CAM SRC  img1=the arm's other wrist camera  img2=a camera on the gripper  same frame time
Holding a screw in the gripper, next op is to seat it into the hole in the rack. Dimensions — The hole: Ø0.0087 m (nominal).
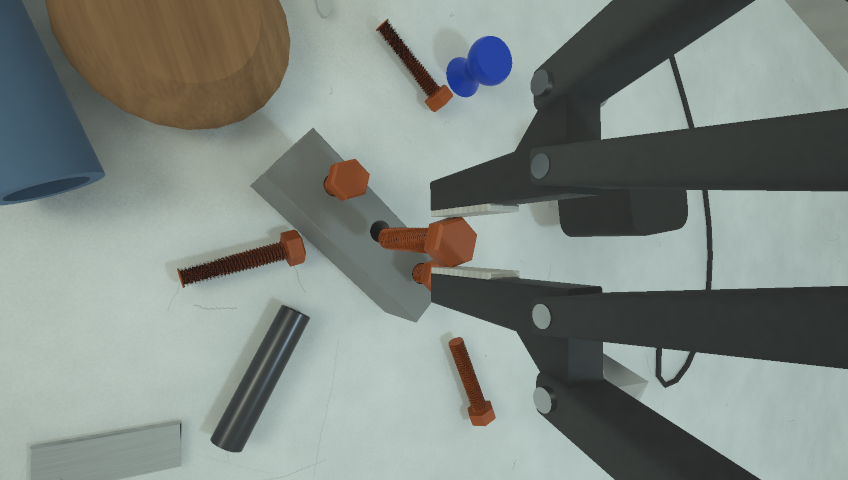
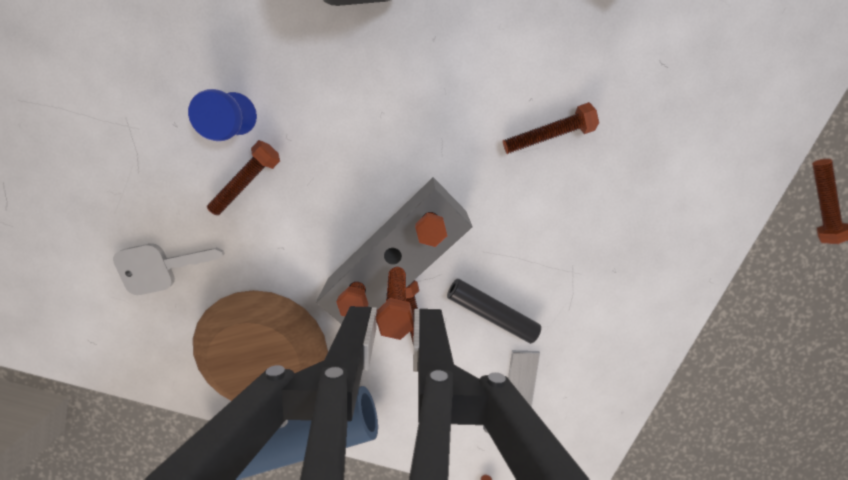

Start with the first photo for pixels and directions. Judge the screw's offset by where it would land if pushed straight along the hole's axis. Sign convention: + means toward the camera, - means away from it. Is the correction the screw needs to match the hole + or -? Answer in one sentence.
The correction is -.
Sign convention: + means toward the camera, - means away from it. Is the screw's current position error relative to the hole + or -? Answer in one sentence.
The error is +.
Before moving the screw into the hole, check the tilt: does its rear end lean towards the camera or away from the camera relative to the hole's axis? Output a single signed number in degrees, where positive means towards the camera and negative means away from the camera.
-0.1
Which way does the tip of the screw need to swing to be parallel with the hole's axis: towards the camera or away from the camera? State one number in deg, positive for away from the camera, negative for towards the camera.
+0.1
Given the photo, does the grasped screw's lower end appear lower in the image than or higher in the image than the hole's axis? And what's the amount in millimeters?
Lower, 2.7 mm
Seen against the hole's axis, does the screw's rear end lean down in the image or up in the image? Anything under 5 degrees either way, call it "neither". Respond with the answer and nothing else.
neither
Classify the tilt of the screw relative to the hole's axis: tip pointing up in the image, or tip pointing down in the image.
Up
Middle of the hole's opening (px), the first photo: (380, 231)
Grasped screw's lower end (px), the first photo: (387, 238)
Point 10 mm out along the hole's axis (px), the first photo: (391, 230)
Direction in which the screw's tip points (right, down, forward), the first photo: [-0.49, -0.03, 0.87]
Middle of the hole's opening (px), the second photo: (392, 256)
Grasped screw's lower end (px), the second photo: (397, 274)
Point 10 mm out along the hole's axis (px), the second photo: (391, 263)
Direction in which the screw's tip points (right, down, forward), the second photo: [-0.04, -0.31, 0.95]
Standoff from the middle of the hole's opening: 14.5 mm
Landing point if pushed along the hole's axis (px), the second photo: (398, 262)
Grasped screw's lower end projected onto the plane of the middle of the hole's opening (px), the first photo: (372, 238)
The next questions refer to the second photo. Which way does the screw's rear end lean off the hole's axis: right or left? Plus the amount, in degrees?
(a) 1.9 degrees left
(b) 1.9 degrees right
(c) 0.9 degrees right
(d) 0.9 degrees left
b
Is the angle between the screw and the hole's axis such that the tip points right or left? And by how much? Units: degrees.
Left, 1.9 degrees
